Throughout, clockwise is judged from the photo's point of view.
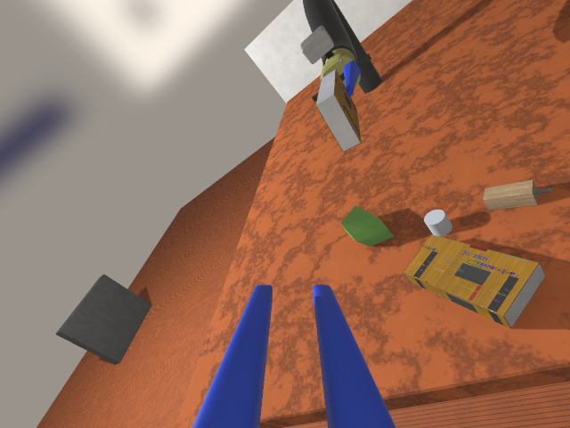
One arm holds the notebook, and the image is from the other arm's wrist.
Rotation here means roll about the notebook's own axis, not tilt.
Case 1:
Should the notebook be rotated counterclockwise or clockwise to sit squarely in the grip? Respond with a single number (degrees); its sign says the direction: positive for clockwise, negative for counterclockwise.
-5
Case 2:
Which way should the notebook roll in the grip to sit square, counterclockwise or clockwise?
Counterclockwise
